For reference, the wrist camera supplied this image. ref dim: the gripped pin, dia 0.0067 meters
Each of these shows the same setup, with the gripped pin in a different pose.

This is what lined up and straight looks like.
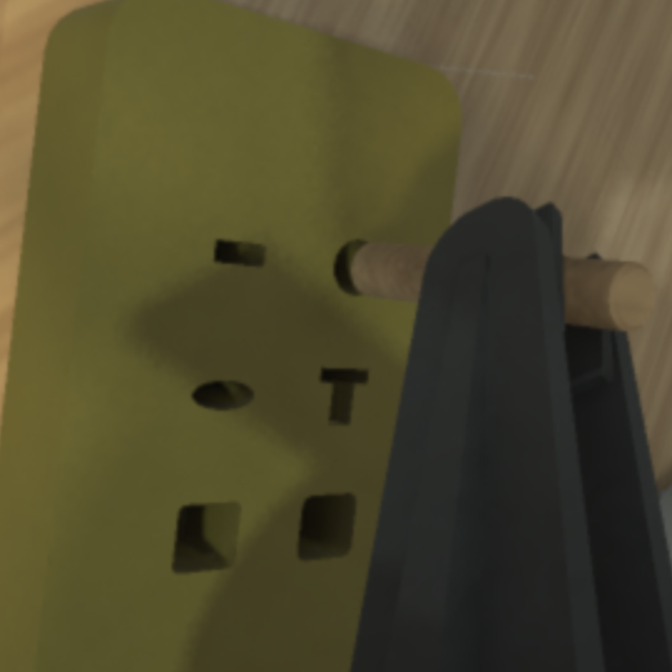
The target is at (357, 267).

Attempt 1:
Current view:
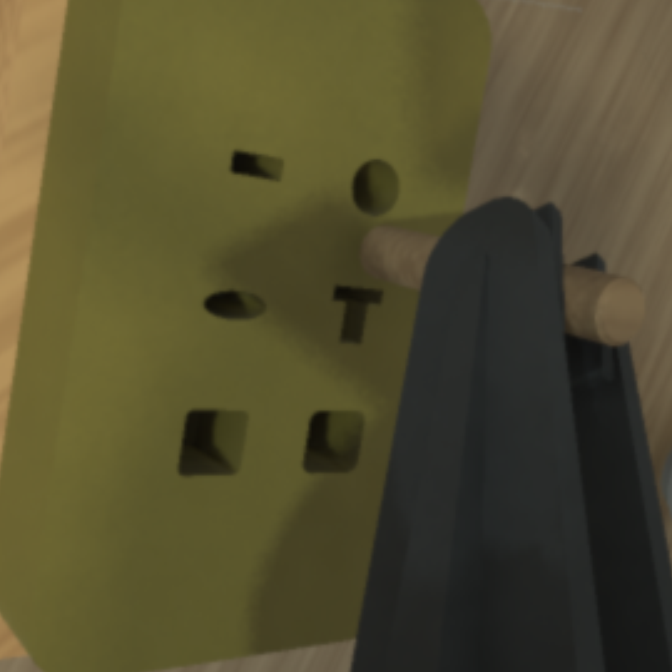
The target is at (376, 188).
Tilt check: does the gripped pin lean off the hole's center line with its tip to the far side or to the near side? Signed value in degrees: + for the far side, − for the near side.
0

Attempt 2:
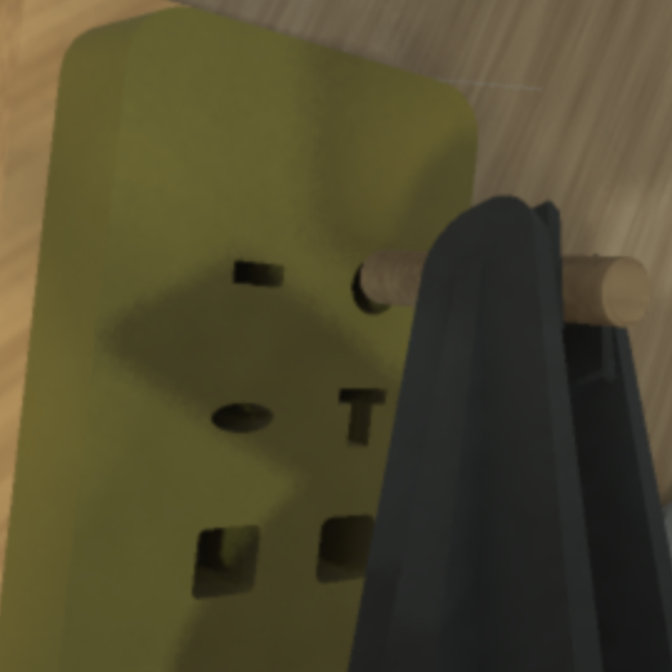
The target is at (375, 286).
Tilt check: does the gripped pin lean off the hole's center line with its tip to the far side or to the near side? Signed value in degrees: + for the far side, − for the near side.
4
